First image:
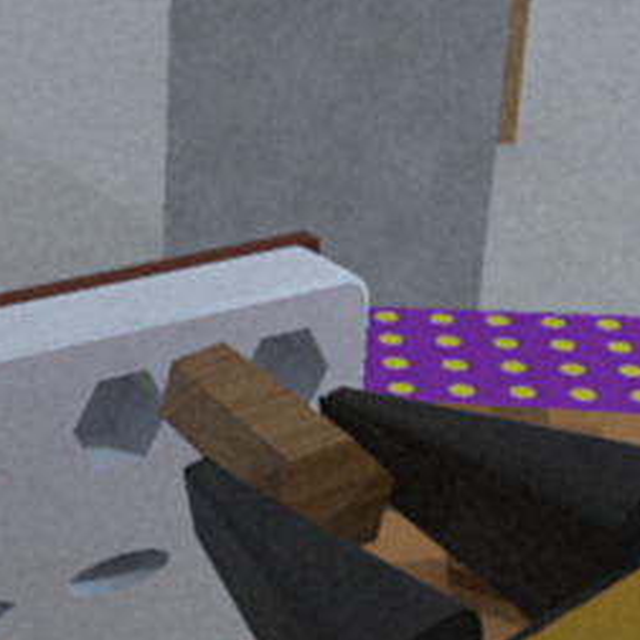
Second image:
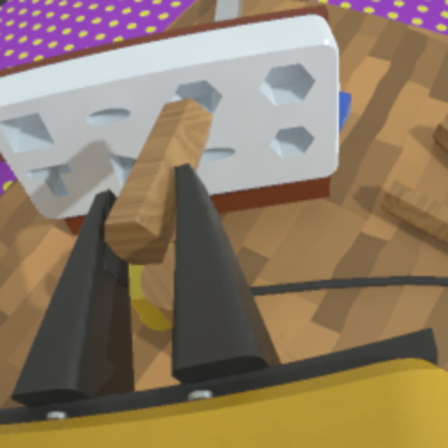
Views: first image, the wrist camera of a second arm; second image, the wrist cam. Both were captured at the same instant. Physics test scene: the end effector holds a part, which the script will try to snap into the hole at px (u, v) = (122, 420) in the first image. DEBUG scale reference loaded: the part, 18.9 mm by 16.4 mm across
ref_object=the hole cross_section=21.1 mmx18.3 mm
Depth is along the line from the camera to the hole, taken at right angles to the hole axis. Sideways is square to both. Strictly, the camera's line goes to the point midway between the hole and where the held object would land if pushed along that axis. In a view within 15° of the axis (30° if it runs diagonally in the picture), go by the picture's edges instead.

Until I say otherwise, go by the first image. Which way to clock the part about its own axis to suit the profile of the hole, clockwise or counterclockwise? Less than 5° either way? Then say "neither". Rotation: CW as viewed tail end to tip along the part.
clockwise
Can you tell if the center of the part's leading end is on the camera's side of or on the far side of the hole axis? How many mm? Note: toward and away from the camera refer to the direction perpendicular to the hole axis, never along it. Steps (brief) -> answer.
The first image: tip at [210, 395], hole at [122, 420]
The second image: tip at [187, 120], hole at [196, 99]
Let g be the gap along the axis, d the offset away from the first image's camera, and s the offset downward in the first image
s ≈ -12.5 mm
In the first image it looks 9.4 mm out along the axis: 0.65 g + 0.76 d + 0.02 s = 9.4
In the second image it looks -3.7 mm across the axis (right is positive): 0.82 d - 0.58 s = -3.7
Solving: g = 30.5 mm, d = -13.4 mm
Answer: camera's side, 13.4 mm
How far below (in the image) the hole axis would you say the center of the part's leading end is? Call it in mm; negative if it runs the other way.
-12.5
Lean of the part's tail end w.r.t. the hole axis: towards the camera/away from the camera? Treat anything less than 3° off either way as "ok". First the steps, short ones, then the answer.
If it were straight, the part would be seen about 42° from end-on
It's seen about 24° from end-on
Its tail end leans 42 - 24 = 18° towards the camera, so its tip points away from the camera
Answer: towards
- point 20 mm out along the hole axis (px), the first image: [180, 463]
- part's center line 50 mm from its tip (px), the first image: [318, 488]
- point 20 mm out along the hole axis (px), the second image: [199, 135]
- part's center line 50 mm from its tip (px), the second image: [140, 228]
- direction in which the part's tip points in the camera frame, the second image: [0.29, -0.71, 0.64]
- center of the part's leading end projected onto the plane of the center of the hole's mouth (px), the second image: [183, 65]
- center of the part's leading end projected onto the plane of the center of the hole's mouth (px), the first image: [115, 331]
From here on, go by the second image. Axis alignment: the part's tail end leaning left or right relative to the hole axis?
left
